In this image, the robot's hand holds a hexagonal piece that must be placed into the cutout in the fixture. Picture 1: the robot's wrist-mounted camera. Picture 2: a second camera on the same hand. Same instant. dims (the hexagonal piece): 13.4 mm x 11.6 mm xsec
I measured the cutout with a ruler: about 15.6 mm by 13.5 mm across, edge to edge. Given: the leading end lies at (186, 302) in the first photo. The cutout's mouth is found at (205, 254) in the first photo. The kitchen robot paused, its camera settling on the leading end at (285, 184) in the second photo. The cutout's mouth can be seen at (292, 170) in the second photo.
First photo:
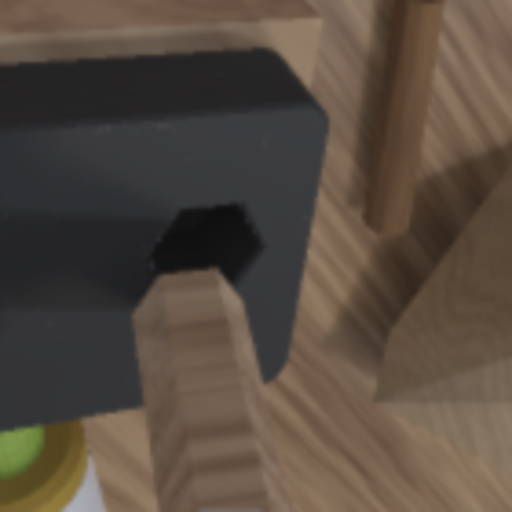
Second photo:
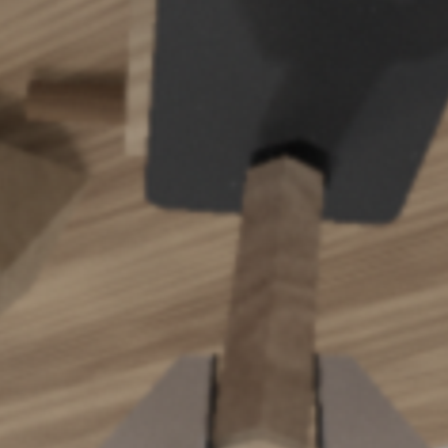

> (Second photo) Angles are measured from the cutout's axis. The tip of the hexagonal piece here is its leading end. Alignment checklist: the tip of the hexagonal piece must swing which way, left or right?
left

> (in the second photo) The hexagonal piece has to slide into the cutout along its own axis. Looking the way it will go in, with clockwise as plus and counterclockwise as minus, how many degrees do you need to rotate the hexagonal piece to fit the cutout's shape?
+8°

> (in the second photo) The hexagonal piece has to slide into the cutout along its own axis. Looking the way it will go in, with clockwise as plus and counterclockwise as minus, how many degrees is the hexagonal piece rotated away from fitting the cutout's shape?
-8°

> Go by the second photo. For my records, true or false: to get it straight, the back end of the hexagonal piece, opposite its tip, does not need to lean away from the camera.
False

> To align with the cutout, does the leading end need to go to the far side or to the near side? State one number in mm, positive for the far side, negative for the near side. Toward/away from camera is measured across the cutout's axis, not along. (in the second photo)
5

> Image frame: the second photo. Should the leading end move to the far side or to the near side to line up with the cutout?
Far side
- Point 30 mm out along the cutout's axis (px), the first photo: (300, 437)
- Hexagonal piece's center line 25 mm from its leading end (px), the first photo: (221, 488)
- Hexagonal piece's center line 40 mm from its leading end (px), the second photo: (265, 404)
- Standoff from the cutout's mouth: 6 mm
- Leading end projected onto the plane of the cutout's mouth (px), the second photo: (285, 153)
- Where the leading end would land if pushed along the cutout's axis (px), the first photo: (171, 270)
